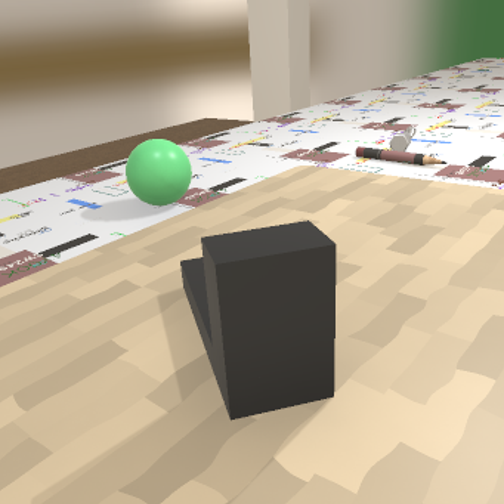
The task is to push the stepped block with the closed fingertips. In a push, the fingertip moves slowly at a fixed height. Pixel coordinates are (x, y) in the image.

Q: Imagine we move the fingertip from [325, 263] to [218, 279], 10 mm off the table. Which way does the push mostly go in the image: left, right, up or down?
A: left

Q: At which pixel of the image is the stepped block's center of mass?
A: [251, 311]

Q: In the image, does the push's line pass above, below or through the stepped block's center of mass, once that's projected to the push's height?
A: Above it

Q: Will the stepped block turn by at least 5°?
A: Yes.
